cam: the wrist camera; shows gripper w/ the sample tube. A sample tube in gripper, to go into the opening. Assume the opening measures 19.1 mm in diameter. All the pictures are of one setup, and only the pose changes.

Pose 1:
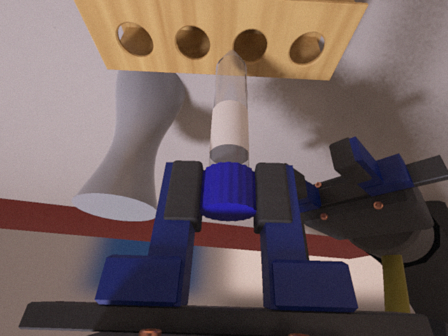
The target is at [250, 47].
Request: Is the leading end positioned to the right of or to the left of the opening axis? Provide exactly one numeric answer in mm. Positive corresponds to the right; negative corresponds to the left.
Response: -11
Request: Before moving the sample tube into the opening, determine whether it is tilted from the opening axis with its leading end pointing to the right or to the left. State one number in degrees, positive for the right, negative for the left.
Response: 0
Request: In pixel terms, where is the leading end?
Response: [231, 53]
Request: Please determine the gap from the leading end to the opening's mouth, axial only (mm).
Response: 5 mm

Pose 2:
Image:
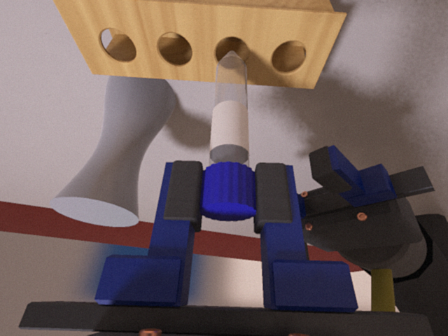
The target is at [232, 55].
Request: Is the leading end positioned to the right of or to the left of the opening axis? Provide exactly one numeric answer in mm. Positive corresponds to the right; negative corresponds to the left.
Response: 0
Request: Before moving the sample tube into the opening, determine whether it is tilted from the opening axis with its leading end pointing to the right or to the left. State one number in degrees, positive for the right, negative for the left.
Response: -2
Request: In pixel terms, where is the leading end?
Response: [231, 54]
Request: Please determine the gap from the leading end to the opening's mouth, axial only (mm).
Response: 1 mm

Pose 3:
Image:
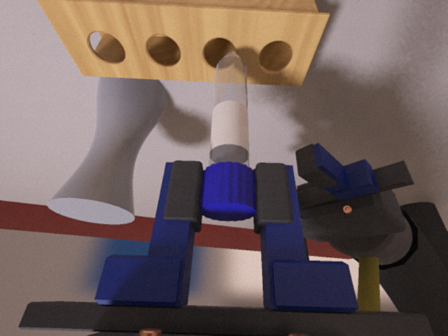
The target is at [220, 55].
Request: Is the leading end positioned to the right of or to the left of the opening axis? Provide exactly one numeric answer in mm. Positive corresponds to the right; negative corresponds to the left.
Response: 7
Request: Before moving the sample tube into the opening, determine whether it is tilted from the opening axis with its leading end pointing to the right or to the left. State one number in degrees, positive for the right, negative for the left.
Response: 0
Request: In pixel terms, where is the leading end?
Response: [231, 54]
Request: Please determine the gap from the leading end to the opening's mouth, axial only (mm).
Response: 3 mm

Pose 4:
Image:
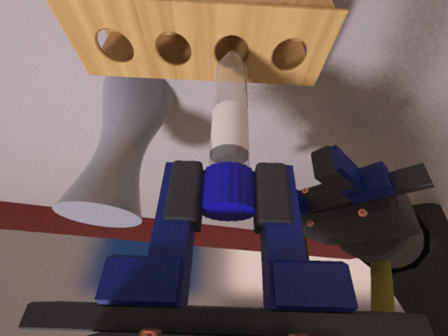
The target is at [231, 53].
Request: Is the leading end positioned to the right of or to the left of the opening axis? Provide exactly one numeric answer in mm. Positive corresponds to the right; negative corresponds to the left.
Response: 0
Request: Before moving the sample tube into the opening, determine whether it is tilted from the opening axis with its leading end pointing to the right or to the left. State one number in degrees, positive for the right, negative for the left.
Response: 0
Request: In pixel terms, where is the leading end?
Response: [231, 54]
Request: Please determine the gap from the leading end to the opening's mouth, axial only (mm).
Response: 0 mm

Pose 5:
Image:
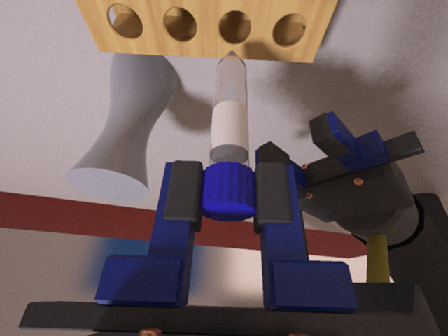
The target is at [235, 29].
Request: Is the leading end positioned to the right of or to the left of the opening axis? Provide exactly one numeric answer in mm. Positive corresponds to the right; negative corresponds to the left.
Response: -2
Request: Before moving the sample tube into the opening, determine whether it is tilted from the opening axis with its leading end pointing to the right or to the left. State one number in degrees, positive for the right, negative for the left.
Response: 0
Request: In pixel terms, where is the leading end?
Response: [231, 54]
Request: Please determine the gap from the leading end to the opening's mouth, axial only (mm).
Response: 20 mm

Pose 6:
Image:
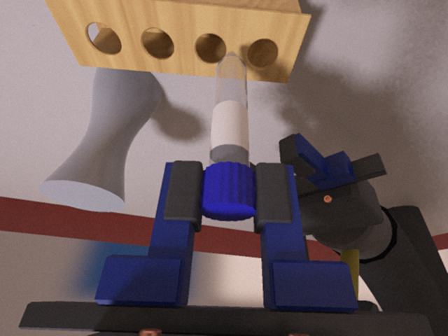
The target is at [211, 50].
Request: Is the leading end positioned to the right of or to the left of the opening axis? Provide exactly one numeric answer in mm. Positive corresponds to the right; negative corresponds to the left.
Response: 12
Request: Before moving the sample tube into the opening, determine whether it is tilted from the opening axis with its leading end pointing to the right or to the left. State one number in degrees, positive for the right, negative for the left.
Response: -1
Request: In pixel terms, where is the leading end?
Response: [231, 54]
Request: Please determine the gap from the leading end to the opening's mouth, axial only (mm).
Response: 14 mm
